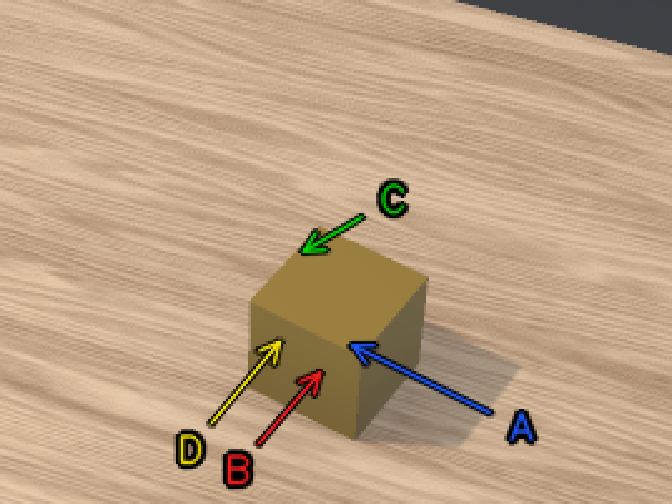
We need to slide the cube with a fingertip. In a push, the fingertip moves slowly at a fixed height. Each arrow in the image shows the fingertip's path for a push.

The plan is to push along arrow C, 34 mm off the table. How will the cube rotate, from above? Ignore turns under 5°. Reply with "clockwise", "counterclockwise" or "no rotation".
counterclockwise
